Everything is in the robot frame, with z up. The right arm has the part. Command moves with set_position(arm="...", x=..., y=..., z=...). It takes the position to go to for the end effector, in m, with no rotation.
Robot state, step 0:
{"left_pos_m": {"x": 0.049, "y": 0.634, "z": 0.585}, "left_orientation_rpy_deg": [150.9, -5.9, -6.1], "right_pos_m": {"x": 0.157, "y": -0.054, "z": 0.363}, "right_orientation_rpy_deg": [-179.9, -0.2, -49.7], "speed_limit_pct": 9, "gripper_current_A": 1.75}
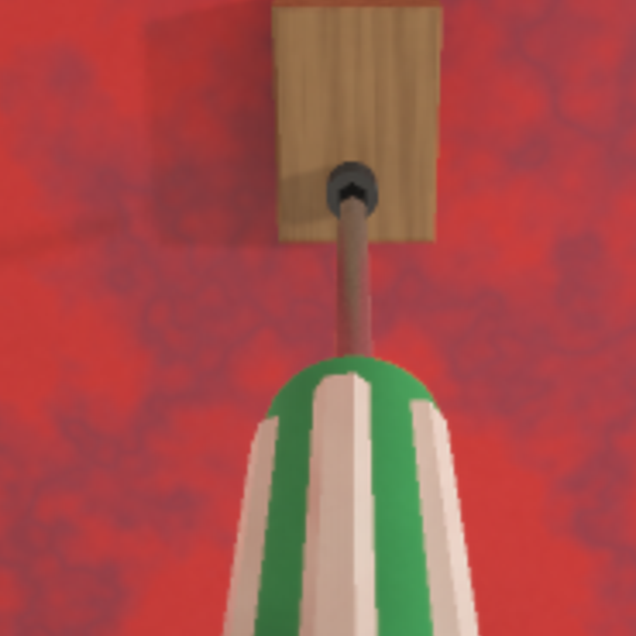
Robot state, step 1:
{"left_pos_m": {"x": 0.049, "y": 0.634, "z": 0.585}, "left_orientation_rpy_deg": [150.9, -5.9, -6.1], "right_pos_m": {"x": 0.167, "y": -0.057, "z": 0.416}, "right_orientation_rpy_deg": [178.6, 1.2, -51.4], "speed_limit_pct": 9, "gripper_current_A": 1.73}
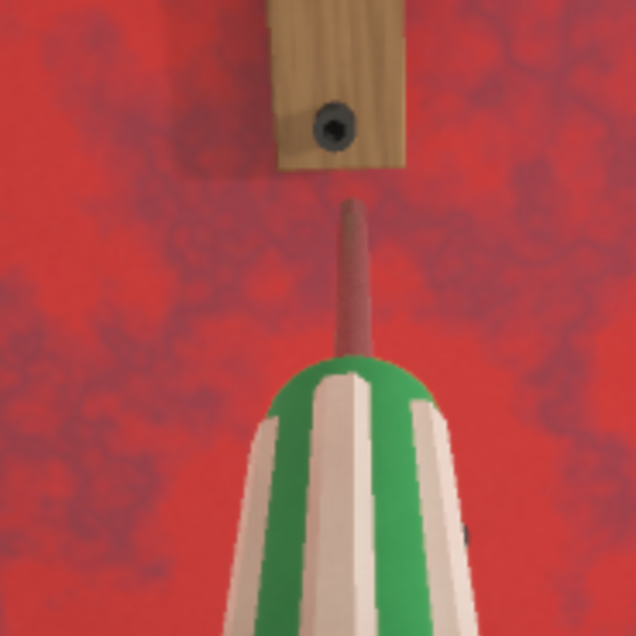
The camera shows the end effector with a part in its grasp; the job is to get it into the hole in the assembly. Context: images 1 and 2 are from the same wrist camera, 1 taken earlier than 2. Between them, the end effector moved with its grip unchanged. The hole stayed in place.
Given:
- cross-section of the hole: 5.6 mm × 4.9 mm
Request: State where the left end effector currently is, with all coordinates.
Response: {"x": 0.049, "y": 0.634, "z": 0.585}
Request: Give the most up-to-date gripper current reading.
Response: 1.73 A
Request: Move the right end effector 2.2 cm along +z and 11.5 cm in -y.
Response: set_position(arm="right", x=0.167, y=-0.172, z=0.438)
